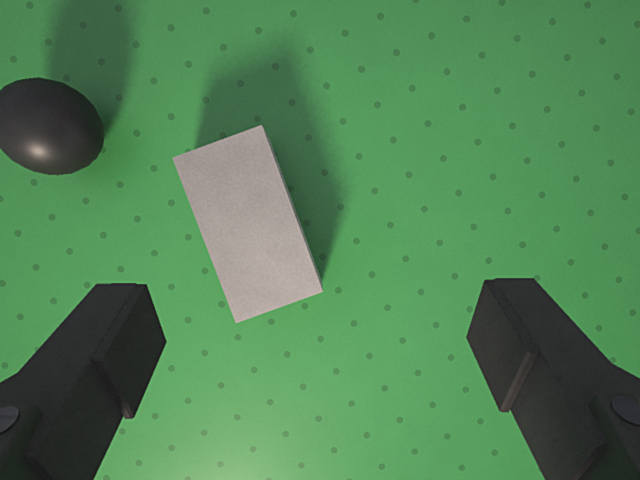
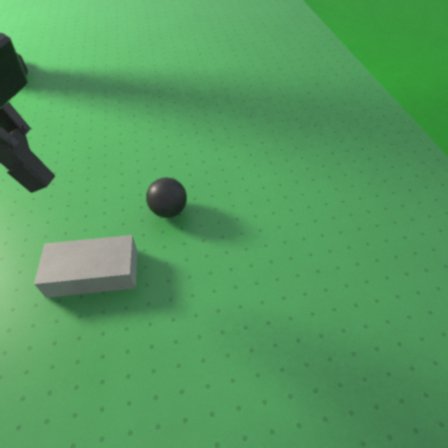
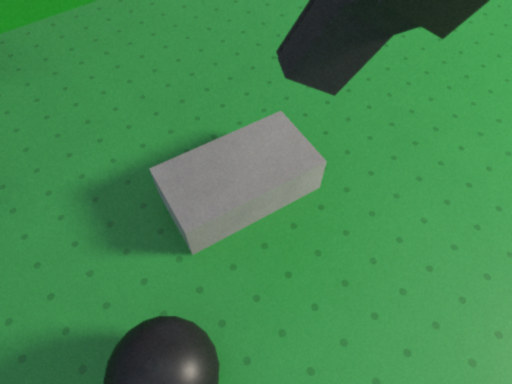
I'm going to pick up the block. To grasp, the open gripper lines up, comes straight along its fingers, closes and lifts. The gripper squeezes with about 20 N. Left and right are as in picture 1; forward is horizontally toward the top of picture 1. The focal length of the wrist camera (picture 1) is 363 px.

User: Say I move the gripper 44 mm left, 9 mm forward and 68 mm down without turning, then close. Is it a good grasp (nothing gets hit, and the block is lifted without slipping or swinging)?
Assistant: No

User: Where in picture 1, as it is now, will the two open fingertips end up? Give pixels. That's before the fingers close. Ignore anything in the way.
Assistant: [124, 251] and [305, 249]

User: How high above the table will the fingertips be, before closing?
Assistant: 16 mm
